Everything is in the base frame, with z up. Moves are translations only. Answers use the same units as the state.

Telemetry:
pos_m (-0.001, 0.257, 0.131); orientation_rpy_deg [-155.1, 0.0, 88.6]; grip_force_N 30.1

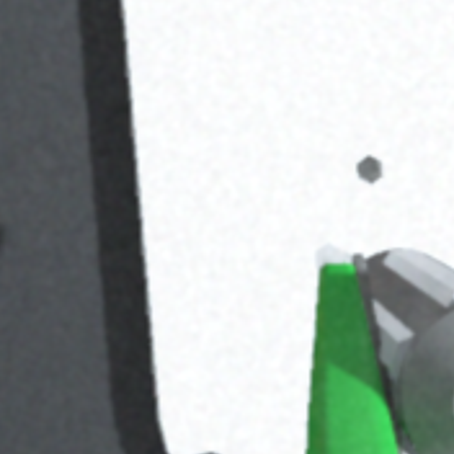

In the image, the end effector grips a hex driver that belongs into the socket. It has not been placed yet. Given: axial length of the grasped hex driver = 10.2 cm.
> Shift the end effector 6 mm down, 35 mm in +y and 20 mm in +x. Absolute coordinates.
(0.019, 0.292, 0.125)
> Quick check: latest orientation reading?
[-155.1, 0.0, 88.6]
